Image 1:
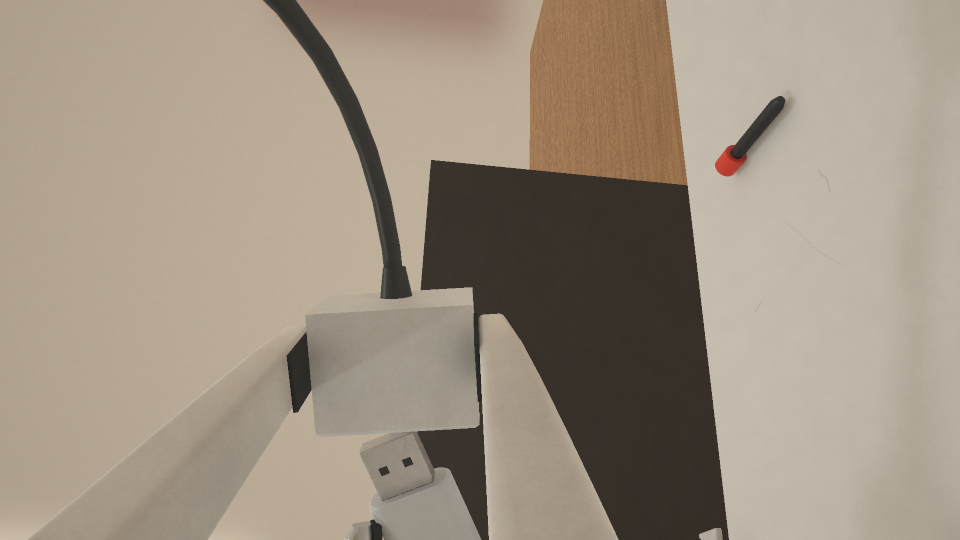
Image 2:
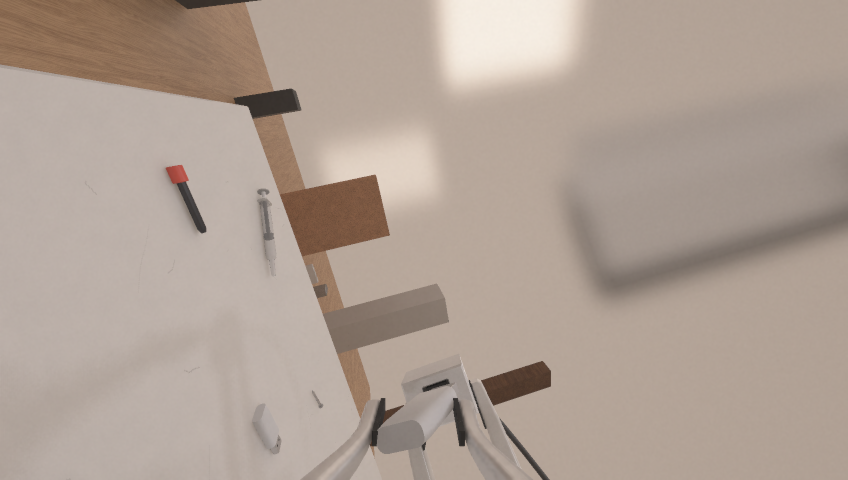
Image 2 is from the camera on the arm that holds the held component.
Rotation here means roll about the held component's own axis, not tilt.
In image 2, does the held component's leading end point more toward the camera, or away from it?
away
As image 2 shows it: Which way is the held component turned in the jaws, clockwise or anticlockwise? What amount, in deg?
anticlockwise, 20 degrees
